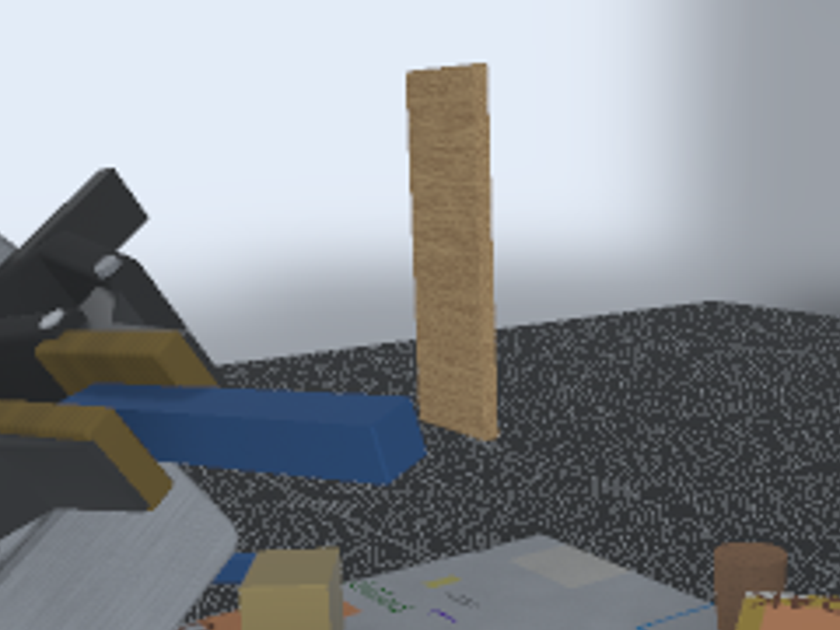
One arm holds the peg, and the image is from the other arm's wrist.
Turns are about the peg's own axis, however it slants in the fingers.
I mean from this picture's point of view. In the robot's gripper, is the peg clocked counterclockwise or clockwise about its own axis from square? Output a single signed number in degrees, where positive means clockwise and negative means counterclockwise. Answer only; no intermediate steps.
19

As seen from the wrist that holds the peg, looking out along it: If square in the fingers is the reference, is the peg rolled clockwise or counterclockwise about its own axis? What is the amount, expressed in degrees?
19° counterclockwise

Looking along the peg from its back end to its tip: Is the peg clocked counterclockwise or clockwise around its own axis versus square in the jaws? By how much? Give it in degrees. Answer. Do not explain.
19° counterclockwise
